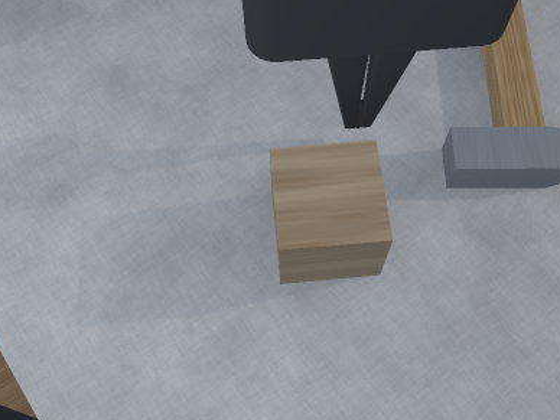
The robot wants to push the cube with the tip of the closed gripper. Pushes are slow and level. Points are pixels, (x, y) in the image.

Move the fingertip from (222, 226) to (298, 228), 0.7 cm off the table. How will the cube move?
It slides along with almost no turn.
